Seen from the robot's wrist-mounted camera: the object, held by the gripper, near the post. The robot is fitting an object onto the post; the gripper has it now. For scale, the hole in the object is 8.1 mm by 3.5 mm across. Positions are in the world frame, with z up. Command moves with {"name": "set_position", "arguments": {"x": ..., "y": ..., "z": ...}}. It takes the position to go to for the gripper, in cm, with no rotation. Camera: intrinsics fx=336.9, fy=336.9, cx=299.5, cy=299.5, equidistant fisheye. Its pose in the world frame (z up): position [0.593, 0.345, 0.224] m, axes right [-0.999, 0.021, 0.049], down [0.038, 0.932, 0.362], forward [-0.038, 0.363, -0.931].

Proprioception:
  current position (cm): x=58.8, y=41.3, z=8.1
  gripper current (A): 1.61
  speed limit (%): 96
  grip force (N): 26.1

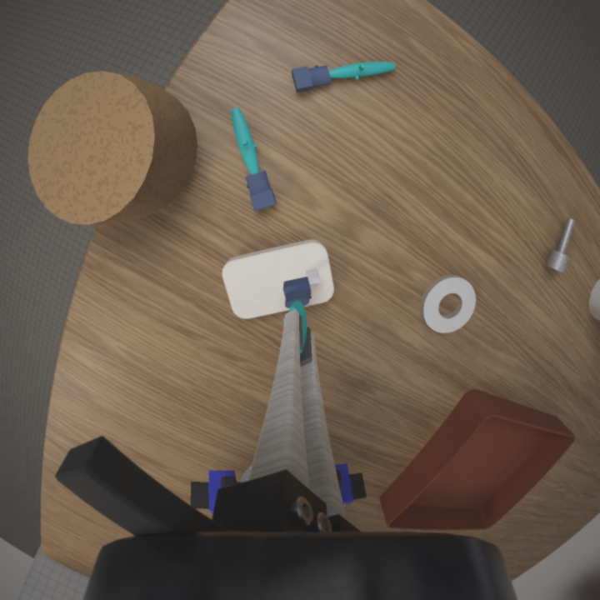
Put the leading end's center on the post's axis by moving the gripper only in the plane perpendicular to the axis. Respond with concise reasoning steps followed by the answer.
Now at x=58.8, y=41.3, z=8.1
Move by x=-1.0, y=-0.2, z=0.0
x: 58.8 - 1.0 = 57.8
y: 41.3 - 0.2 = 41.1
z: 8.1 + 0.0 = 8.1
Answer: {"name": "set_position", "arguments": {"x": 57.8, "y": 41.1, "z": 8.1}}

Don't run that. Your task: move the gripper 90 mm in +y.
{"name": "set_position", "arguments": {"x": 58.8, "y": 50.3, "z": 8.1}}
